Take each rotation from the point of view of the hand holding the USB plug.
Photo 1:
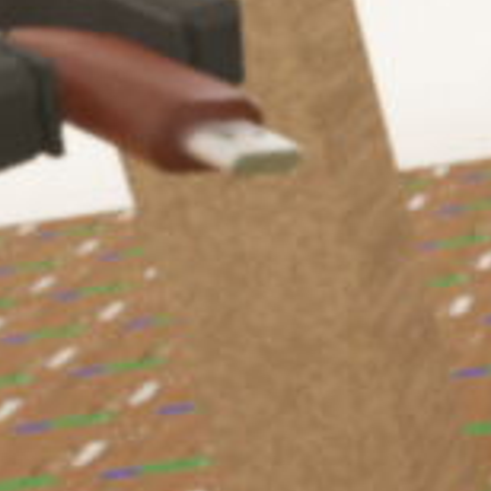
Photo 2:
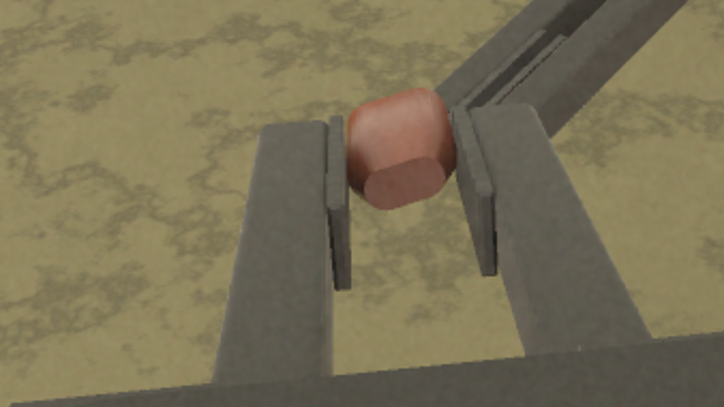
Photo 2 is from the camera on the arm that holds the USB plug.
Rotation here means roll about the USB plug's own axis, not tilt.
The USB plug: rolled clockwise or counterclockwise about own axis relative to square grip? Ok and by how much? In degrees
13.8° counterclockwise
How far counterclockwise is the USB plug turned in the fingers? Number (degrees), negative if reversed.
13.8
